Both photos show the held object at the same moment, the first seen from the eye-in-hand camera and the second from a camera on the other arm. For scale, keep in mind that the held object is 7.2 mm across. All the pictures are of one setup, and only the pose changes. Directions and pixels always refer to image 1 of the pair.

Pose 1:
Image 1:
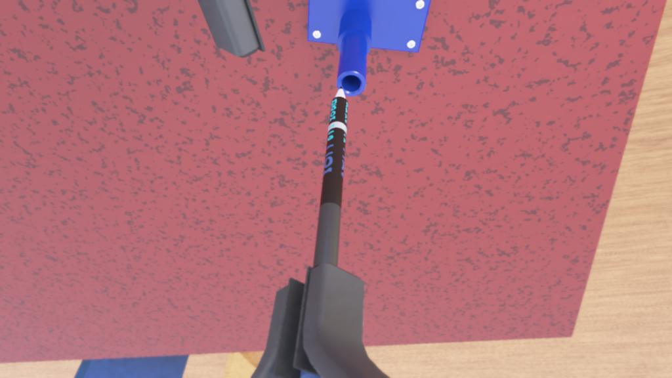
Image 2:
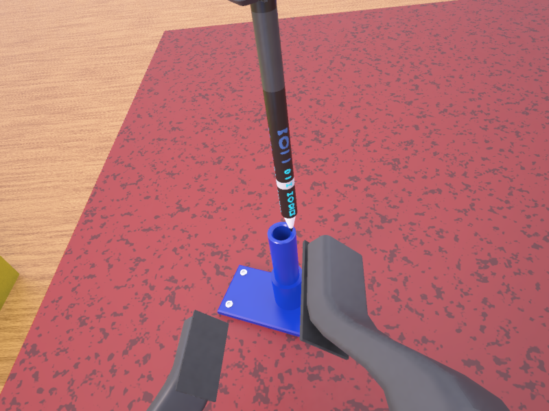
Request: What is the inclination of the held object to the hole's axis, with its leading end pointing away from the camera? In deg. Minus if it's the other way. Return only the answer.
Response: 1.3

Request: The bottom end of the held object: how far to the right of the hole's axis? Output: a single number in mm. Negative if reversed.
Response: -4.4

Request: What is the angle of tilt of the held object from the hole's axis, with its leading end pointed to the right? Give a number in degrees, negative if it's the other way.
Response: -0.6
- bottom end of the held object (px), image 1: (341, 86)

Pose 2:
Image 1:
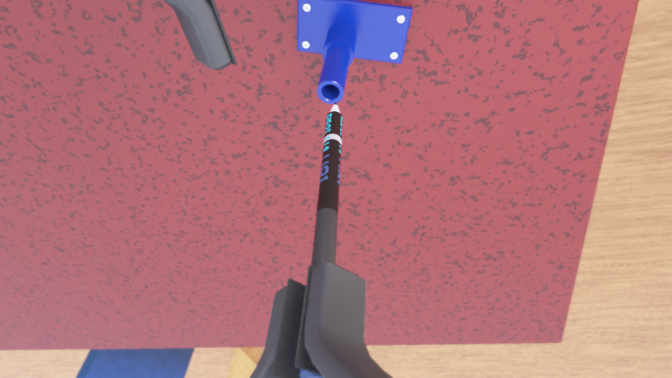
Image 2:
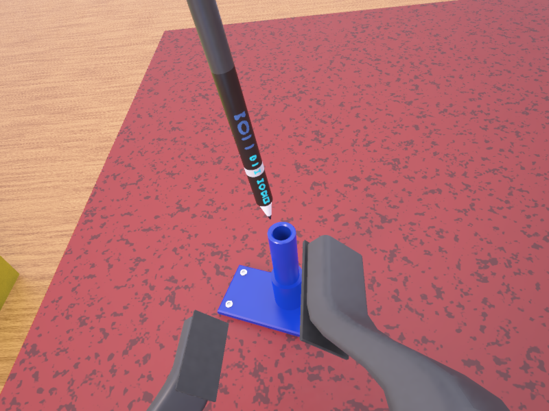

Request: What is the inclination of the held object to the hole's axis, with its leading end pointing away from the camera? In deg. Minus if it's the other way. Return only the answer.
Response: 5.7

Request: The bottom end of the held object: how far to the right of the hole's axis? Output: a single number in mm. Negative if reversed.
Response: 3.4

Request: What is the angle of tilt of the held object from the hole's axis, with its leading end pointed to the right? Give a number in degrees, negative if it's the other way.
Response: -3.0
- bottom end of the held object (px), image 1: (335, 103)

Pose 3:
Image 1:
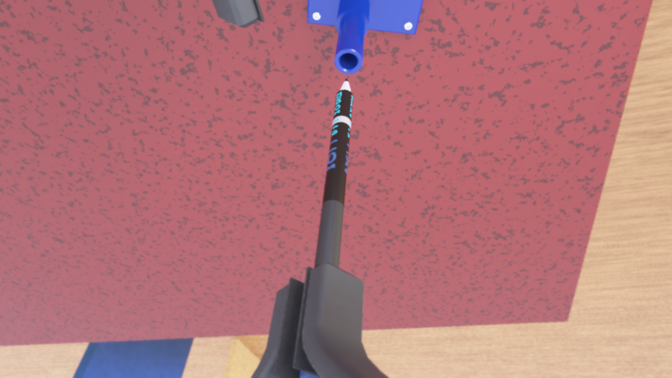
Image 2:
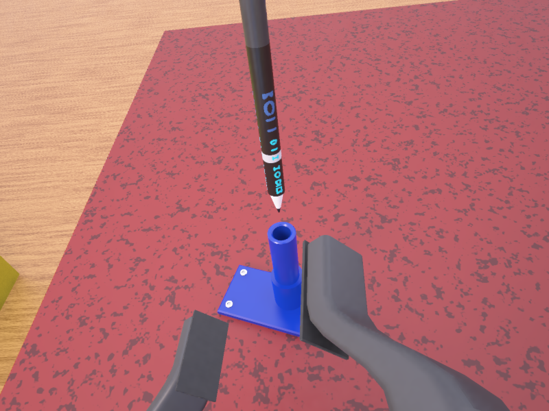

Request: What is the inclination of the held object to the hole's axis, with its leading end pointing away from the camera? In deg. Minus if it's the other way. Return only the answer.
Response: 0.0

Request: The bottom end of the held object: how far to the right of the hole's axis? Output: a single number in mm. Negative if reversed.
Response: 0.0

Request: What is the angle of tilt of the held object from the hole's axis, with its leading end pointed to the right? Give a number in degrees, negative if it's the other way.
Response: 0.0
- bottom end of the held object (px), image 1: (346, 79)
